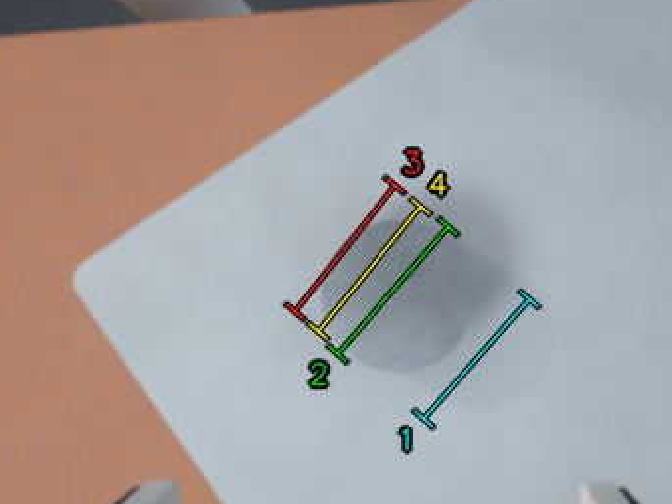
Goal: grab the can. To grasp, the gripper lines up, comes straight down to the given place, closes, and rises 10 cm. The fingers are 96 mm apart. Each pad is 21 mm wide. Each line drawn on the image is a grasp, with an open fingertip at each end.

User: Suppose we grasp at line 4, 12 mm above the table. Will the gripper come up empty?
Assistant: No.
